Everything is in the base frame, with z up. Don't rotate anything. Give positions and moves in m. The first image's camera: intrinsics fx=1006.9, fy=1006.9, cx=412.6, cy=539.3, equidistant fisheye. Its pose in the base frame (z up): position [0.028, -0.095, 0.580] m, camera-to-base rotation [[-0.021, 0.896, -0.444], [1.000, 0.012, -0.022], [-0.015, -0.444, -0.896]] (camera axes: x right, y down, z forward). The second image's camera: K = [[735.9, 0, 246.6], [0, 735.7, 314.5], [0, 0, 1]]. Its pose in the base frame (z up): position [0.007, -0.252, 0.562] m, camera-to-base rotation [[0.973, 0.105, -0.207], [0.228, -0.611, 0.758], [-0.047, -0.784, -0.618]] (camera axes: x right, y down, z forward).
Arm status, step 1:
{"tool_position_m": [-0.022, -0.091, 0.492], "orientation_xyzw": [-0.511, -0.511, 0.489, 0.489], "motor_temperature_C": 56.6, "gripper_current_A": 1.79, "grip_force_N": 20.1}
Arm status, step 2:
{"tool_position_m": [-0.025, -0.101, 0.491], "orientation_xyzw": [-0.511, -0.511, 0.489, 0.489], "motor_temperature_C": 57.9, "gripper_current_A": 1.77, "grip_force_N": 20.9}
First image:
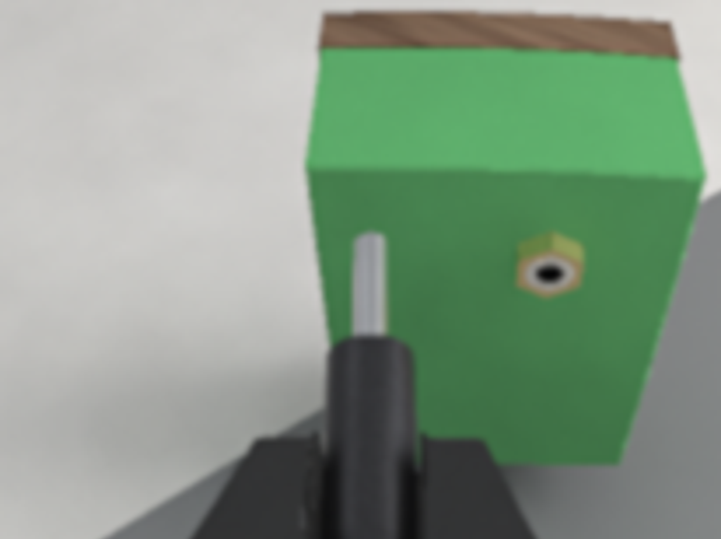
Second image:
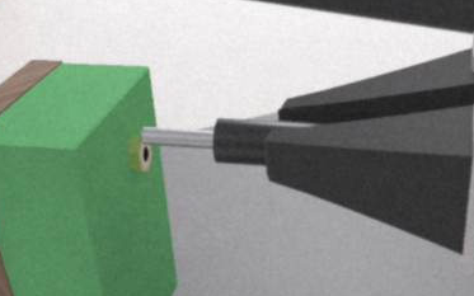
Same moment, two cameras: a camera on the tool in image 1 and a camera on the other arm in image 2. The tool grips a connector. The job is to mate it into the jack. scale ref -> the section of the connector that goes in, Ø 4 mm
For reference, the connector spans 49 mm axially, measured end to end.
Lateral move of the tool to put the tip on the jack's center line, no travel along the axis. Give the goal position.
[-0.025, -0.077, 0.474]
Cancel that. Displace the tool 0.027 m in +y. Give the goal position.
[-0.025, -0.074, 0.491]
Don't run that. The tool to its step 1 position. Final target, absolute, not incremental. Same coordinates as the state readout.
[-0.022, -0.091, 0.492]
